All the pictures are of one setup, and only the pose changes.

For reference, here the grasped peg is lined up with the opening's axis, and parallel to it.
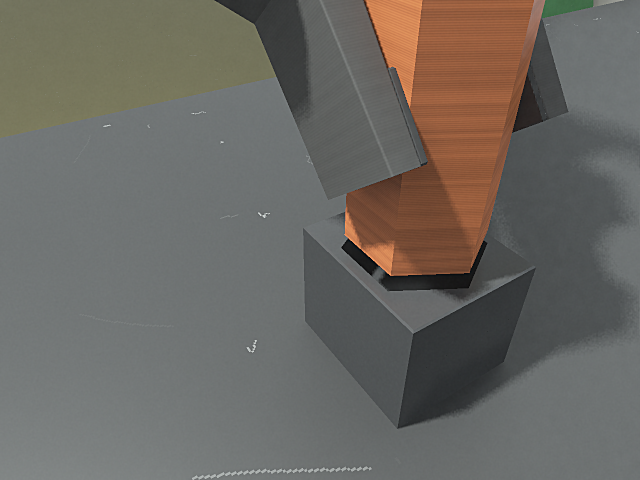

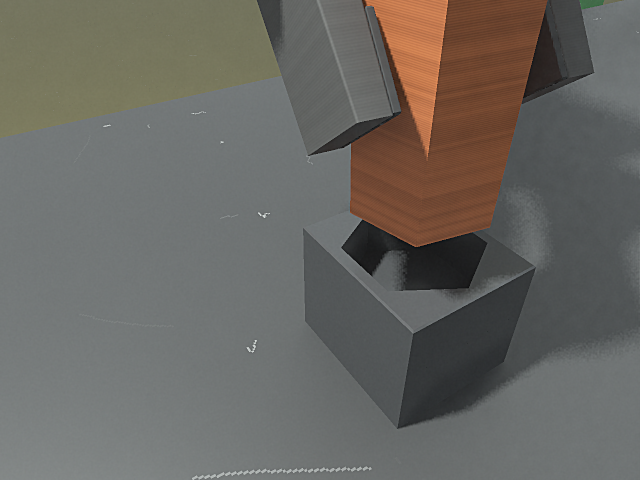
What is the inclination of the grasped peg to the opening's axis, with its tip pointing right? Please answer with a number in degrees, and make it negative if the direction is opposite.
1
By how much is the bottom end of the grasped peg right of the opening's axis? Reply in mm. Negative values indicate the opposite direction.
0
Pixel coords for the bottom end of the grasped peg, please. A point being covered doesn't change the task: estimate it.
(421, 195)
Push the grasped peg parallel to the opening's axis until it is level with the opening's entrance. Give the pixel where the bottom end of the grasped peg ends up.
(413, 244)

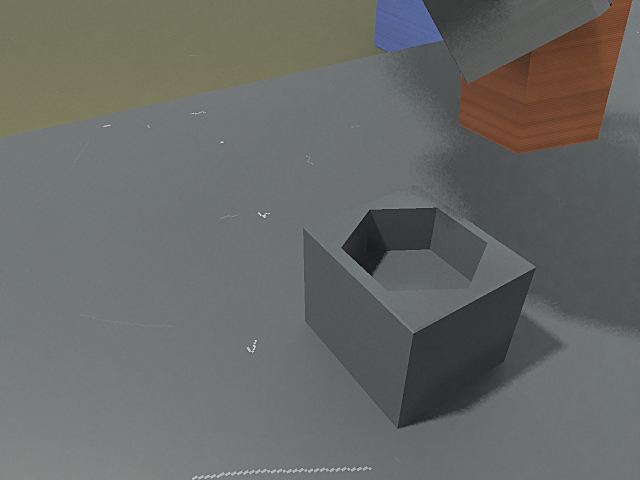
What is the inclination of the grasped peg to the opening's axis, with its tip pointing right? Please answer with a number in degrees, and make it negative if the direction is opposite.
7
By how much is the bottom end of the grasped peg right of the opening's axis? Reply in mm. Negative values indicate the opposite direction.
19
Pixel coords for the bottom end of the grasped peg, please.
(531, 111)
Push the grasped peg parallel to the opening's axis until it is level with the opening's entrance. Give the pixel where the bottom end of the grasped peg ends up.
(506, 205)

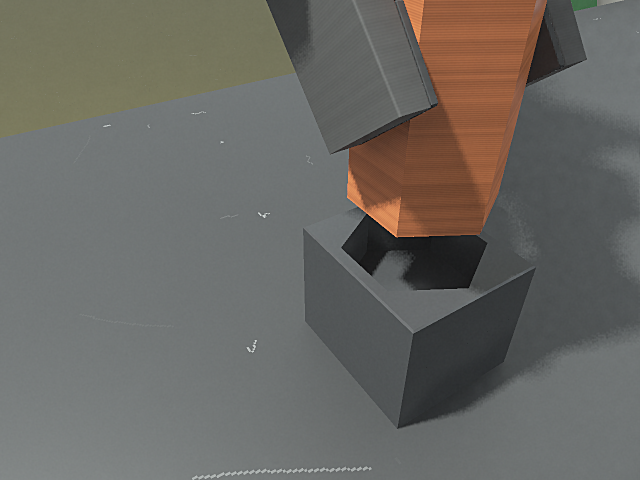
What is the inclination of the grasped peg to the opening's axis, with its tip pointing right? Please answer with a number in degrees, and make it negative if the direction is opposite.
0
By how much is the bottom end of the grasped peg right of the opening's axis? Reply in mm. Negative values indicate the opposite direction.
0
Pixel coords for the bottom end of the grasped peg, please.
(423, 195)
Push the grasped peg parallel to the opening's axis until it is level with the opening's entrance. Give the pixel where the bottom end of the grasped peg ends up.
(415, 246)

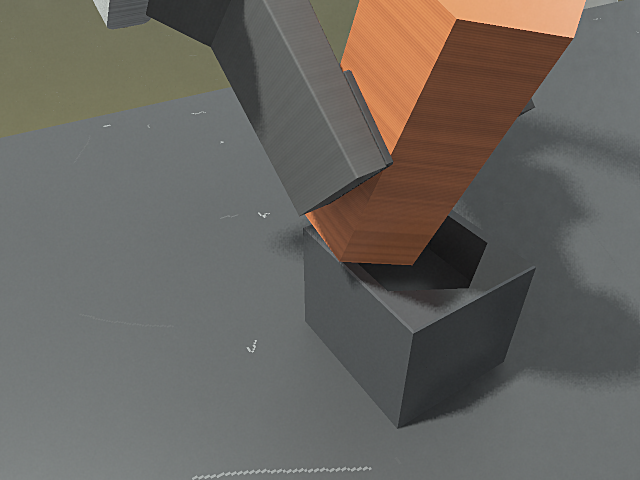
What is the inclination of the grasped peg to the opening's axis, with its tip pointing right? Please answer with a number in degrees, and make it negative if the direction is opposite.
-15
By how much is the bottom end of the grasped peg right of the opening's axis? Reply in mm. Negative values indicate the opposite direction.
-11
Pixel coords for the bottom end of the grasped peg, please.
(368, 209)
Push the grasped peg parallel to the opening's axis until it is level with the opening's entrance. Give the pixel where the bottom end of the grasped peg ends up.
(366, 235)

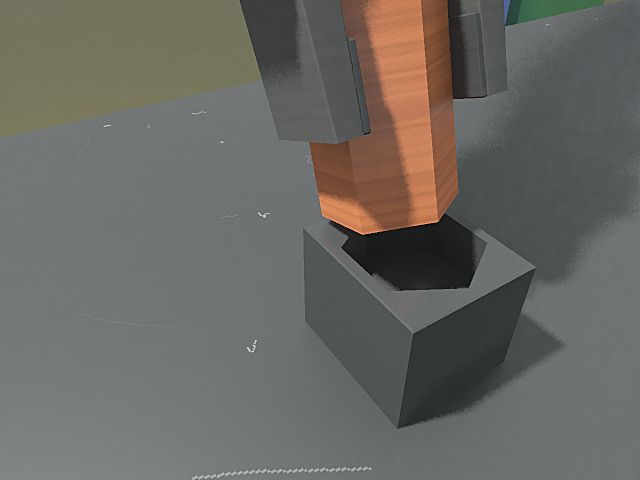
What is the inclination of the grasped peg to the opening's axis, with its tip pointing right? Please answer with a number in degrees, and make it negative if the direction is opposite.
12
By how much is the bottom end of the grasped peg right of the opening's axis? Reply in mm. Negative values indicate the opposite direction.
-7
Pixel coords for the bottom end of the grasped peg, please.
(390, 204)
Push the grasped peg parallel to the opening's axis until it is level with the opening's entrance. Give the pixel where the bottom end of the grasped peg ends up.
(388, 222)

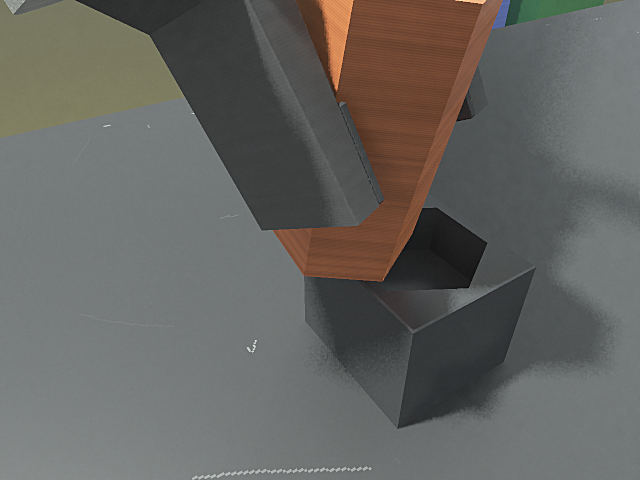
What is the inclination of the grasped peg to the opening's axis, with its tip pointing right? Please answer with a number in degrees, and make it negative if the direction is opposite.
-9
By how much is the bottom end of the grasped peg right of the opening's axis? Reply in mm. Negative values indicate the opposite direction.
-17
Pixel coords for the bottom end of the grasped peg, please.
(340, 228)
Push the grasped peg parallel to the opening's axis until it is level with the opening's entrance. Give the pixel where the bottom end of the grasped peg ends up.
(340, 247)

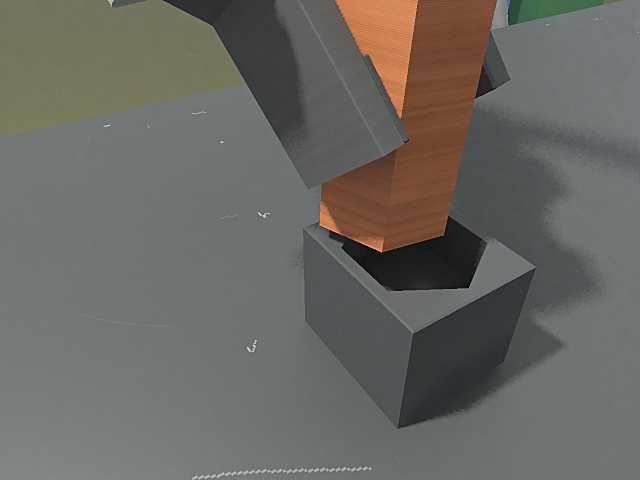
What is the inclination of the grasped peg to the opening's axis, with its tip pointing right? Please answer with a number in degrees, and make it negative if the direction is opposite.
-2
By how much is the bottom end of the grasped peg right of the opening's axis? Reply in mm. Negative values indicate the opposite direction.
-9
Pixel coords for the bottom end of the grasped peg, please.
(381, 210)
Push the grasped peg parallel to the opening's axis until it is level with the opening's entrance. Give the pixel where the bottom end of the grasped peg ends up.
(380, 221)
